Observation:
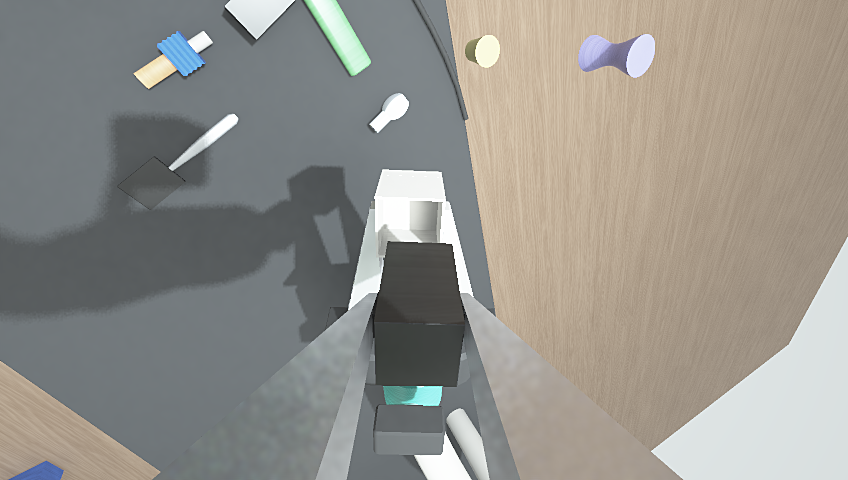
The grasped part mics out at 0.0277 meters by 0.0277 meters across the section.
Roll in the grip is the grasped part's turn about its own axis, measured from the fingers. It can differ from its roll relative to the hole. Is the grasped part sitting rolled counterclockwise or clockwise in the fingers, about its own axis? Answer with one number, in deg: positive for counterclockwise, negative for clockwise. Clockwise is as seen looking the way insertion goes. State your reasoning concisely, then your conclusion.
Across its tip, its midline runs from (387, 268) to (449, 270)
Square in the fingers, that would run from (387, 269) to (449, 269)
So it's rolled about 2° clockwise
So: -2

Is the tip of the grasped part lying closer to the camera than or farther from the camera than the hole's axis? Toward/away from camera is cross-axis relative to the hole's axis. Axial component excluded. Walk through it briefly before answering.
Tip at (418, 269), hole at (409, 229)
Gap along the axis ≈ 26.2 mm
Pushed straight in, it lands at (418, 240)
Its miss has a component of 11.1 px farther from the camera
Scale that way ≈ 1.75 px/mm
Offset = 11.1 / 1.75 = 6.3 mm
So: farther

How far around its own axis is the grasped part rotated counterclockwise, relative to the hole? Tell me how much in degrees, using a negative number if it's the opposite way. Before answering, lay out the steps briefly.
Across its tip, its midline runs from (387, 268) to (449, 270)
Matched to the hole, that would run from (387, 268) to (449, 270)
So it's rolled about 0°
So: 0

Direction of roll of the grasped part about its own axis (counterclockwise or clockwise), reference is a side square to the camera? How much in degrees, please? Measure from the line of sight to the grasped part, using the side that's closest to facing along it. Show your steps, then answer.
Across its tip, its midline runs from (387, 268) to (449, 270)
Square to the camera, that would run from (387, 268) to (449, 269)
So it's rolled about 2° clockwise
So: clockwise, 2°

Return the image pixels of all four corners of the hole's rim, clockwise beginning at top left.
(377, 199), (442, 201), (438, 257), (378, 255)

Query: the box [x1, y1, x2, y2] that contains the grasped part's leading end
[387, 240, 452, 295]

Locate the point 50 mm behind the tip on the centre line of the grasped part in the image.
(417, 353)

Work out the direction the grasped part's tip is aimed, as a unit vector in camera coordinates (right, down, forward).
[-0.01, -0.47, 0.88]

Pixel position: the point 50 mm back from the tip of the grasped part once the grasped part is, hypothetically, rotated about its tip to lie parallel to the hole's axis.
(418, 353)

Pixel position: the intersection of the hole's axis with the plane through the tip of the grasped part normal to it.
(407, 256)
